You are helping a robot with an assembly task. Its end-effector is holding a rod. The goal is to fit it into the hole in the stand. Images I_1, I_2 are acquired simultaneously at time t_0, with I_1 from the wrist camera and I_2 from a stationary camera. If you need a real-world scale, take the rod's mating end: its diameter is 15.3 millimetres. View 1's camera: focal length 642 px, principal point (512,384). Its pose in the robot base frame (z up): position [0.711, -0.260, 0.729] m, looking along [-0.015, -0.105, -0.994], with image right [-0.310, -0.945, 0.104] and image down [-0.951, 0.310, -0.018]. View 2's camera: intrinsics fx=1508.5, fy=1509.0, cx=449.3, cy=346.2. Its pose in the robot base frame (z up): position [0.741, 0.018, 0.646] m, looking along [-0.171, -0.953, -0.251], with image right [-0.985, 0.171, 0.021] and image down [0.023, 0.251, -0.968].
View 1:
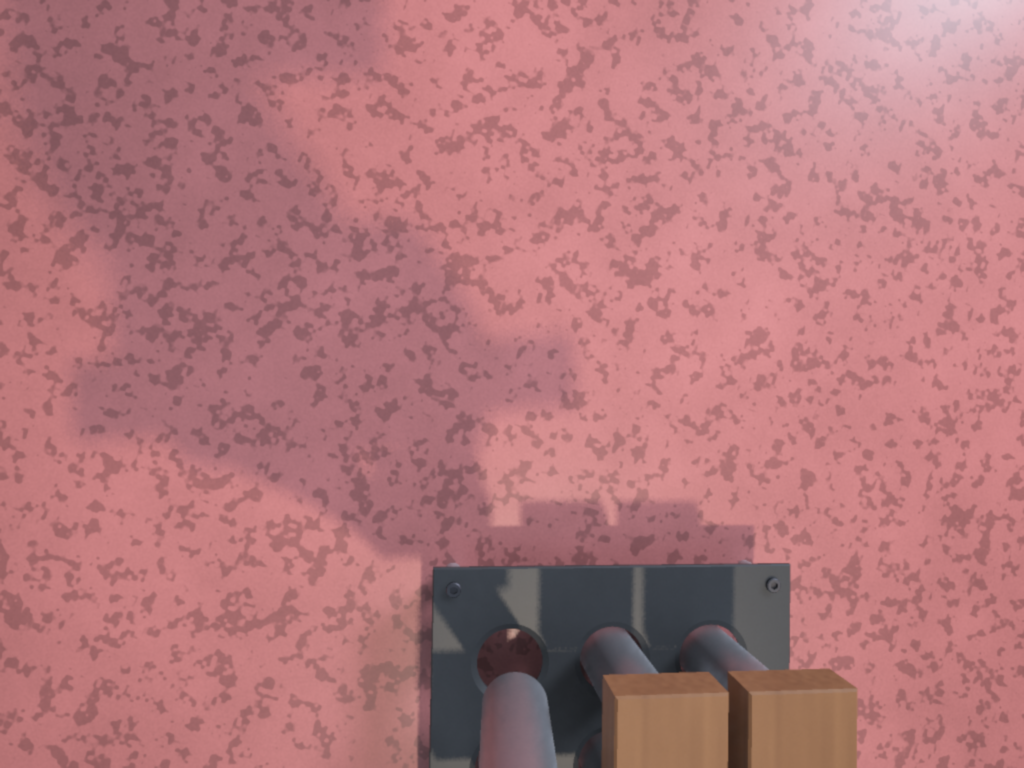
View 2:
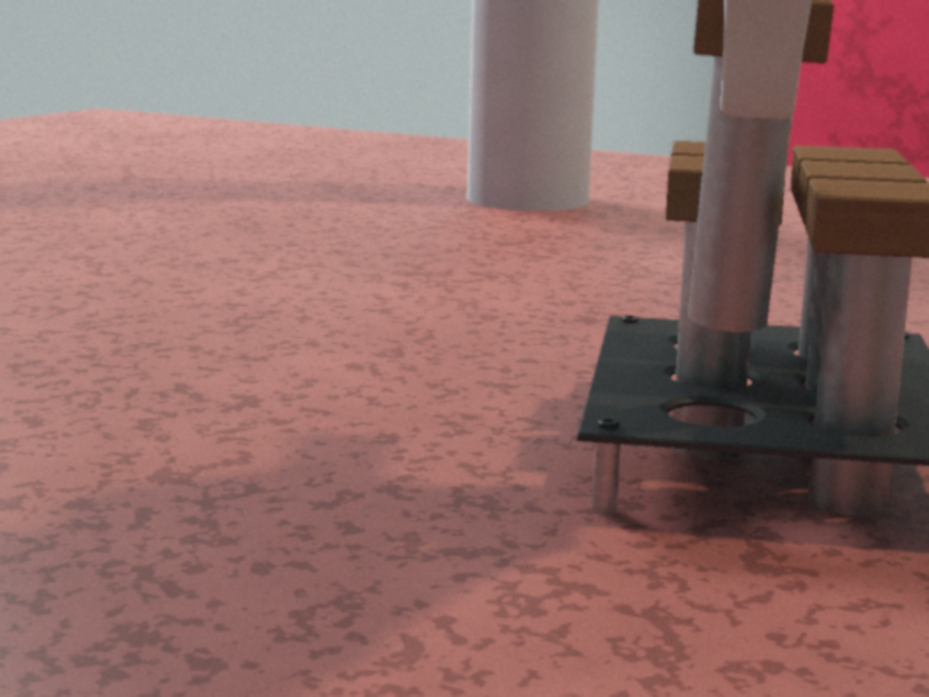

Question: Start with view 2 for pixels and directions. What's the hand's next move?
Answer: Tilt the rod's rear end 2° to the left and 5° away from the viewer, pivoting on its tip. Shift the rod 2 mm to the left and 1 mm away from the viewer. Then slide it straight in.
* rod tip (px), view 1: (514,704)
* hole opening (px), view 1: (510,663)
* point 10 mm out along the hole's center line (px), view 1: (514,680)
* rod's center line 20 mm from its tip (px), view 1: (517,755)
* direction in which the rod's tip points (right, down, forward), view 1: [-0.02, -0.02, 1.00]
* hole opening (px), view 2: (712,410)
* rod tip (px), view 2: (727,318)
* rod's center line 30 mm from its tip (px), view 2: (744,167)
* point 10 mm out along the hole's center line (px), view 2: (715,361)
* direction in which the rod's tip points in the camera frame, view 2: [-0.04, 0.94, 0.33]
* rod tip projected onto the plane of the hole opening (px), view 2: (721,412)
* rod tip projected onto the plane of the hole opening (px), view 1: (506,670)
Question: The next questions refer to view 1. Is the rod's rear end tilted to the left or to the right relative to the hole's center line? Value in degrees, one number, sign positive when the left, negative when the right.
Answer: 5
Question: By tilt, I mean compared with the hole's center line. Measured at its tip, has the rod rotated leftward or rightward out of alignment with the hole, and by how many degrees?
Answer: Rightward, 5°
